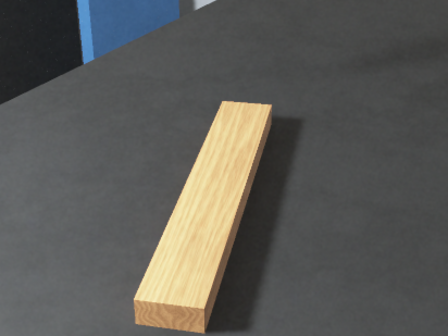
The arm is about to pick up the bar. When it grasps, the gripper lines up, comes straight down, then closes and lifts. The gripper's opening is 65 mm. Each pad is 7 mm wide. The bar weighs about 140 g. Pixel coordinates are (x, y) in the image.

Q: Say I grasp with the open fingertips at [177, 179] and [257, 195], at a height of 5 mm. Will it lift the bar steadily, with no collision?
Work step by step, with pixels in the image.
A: Way in: clear.
The fingers overlap it by 14 mm from their tips.
Width at the pads: 44 mm
Once gripped, the pads press on it about 10° from head-on.
Weight: about 140 g
Center of mass: [215, 195], 19 mm horizontally from the middle of where it's gripped
The pads can hold that.
Answer: Yes.
